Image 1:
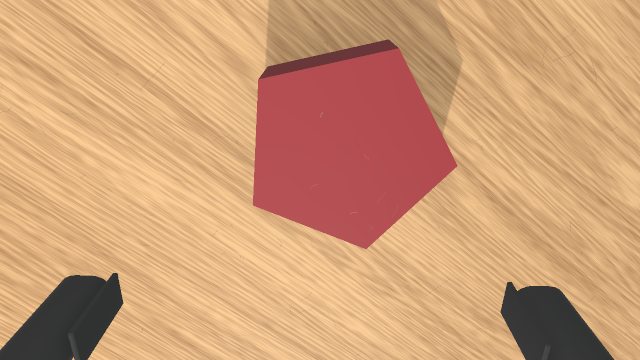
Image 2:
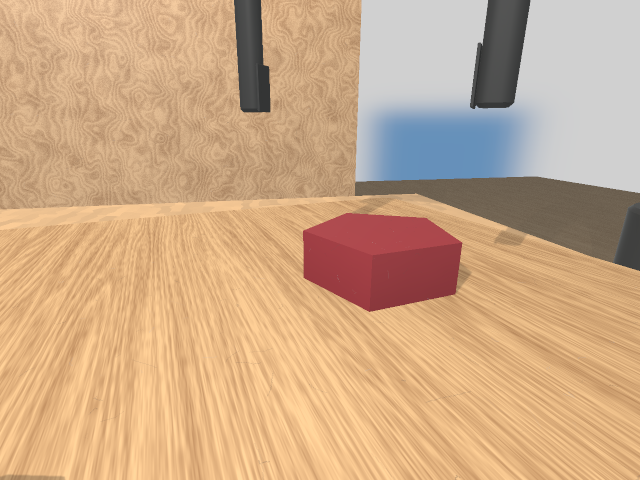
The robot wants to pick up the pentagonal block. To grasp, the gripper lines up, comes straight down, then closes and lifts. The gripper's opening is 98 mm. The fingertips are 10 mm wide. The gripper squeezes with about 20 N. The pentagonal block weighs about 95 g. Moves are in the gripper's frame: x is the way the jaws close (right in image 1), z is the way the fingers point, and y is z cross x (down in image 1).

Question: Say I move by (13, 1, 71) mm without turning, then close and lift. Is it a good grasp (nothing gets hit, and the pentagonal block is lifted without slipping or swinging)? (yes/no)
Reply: yes

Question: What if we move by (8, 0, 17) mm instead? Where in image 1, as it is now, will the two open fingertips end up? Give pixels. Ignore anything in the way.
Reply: (173, 251) and (509, 259)

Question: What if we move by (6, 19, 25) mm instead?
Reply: (181, 287) and (483, 294)
